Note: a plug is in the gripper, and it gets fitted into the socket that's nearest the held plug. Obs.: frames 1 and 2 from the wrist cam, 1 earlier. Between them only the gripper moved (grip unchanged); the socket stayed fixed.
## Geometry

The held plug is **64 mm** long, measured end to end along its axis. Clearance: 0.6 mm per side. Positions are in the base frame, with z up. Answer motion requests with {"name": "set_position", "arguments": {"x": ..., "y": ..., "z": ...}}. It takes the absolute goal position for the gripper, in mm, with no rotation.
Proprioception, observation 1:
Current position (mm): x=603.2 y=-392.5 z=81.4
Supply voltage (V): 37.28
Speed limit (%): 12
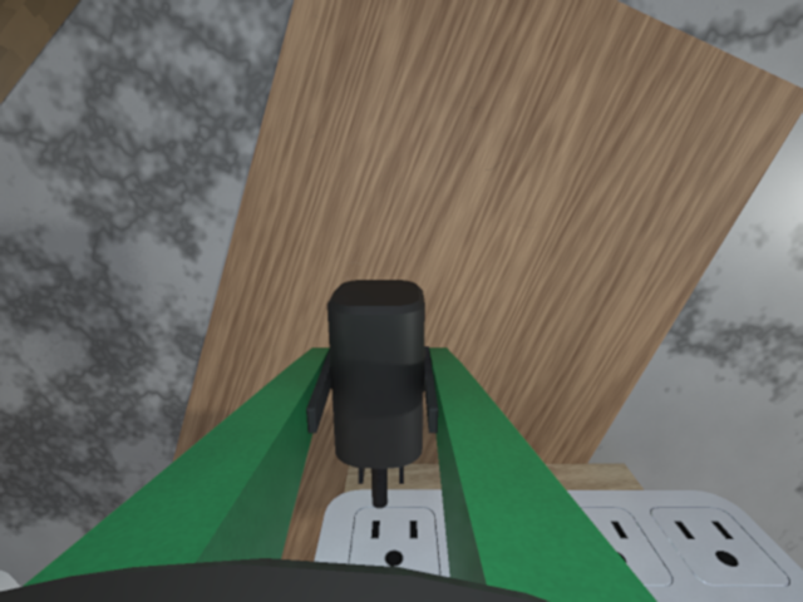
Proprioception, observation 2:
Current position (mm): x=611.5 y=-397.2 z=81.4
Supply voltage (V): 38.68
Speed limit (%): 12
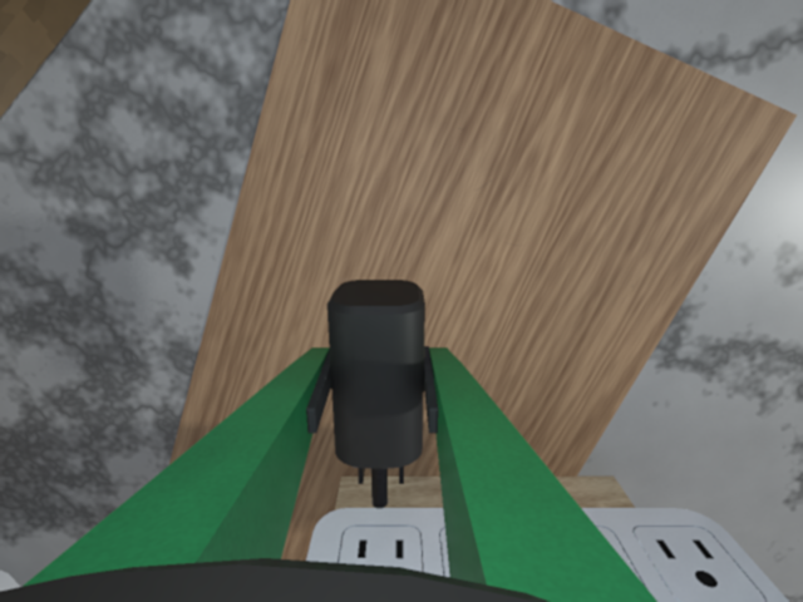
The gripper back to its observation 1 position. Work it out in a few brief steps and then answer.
Now at x=611.5 y=-397.2 z=81.4
Move by x=-8.3 y=4.7 z=0.0
x: 611.5 - 8.3 = 603.2
y: -397.2 + 4.7 = -392.5
z: 81.4 + 0.0 = 81.4
Answer: {"name": "set_position", "arguments": {"x": 603.2, "y": -392.5, "z": 81.4}}
